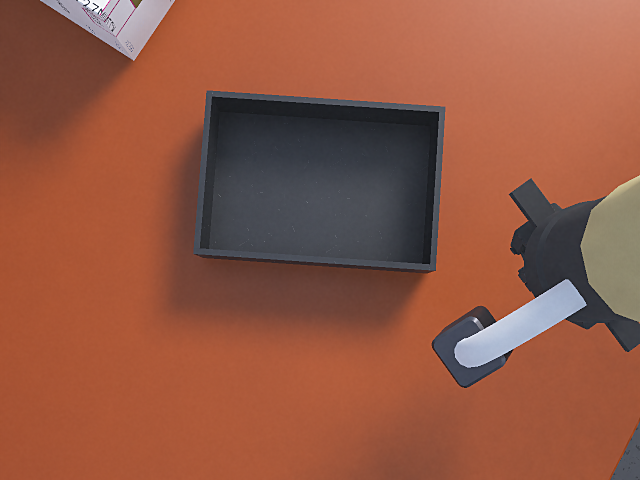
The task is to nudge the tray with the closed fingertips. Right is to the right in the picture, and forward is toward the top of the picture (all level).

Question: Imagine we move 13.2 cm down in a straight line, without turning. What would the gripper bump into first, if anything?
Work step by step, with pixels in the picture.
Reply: Path of the gripper's tip: [541, 270] to [497, 277]
Height above the table: 10.7 cm to -2.5 cm
After 10.8 cm, a finger hits the table at [513, 260].
Answer: The table
